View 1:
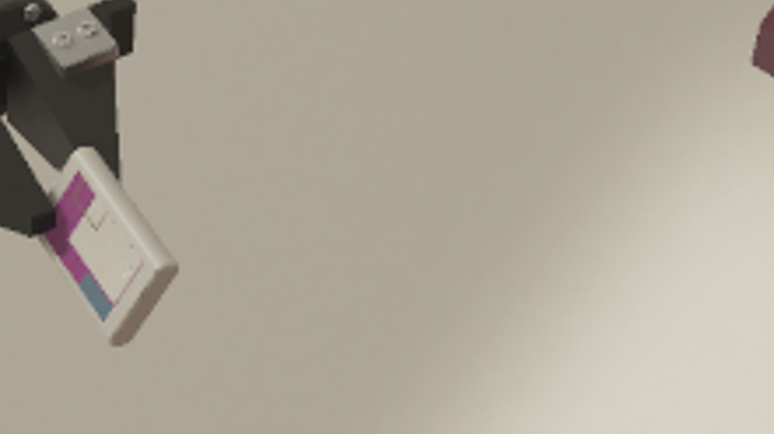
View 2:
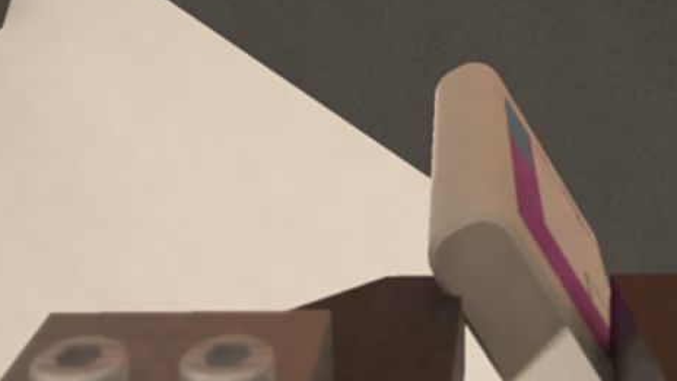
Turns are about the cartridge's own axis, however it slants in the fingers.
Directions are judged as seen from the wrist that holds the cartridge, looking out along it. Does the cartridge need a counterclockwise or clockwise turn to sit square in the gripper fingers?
clockwise
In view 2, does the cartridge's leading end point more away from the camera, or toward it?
away
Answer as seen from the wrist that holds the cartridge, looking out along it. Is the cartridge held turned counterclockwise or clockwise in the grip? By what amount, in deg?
counterclockwise, 29°
